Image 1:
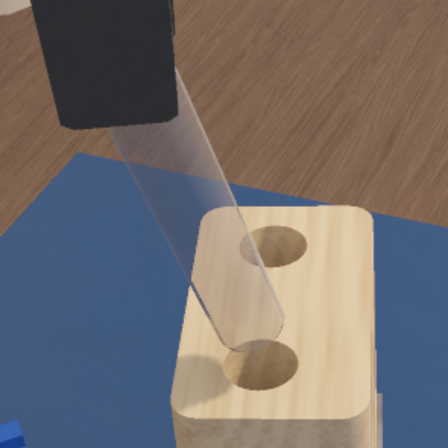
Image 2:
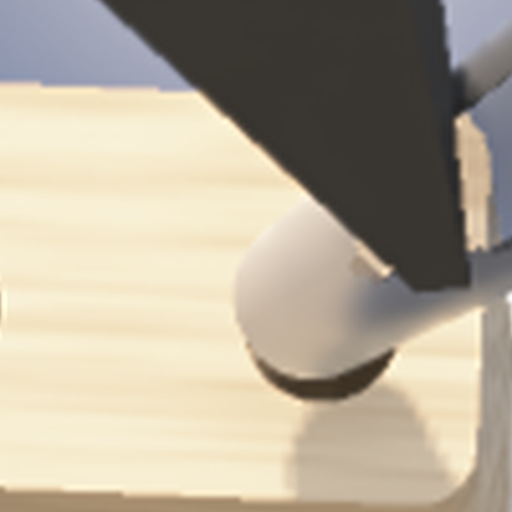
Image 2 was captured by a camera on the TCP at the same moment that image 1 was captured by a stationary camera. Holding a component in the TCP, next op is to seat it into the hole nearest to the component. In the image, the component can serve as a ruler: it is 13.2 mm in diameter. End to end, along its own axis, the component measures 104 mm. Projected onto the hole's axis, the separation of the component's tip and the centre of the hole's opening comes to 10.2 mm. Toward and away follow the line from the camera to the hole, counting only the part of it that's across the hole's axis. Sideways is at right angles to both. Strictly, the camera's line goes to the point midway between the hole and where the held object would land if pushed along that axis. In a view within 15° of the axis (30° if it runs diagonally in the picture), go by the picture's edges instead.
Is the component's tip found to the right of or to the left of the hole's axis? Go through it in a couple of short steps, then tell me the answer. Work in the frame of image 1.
Tip at [250, 323], hole at [260, 364]
Gap along the axis ≈ 10.2 mm
Pushed straight in, it lands at [254, 364]
Its miss has a component of 6.2 px left
Scale that way ≈ 5.29 px/mm
Offset = 6.2 / 5.29 = 1.2 mm
Answer: left
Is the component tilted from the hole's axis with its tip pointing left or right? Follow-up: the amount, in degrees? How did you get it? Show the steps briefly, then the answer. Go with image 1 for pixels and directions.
Tip at [250, 323]
50 mm back along its center line: [174, 166]
If it were straight, that would be at [231, 93]
The difference has a component of 61.3 px left
At about 6.19 px/mm, that's 61.3 / 6.19 = 9.9 mm
Its back end leans asin(9.9 / 50) = 11° that way, so its tip points right
Answer: right, 11 deg
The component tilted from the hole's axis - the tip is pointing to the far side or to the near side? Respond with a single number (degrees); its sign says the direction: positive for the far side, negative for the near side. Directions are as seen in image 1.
18
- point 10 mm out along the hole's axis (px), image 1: [257, 324]
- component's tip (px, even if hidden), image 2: [307, 301]
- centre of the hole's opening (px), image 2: [322, 324]
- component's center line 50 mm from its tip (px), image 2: [450, 208]
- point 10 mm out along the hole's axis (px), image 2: [307, 288]
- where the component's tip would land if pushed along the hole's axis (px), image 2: [322, 337]
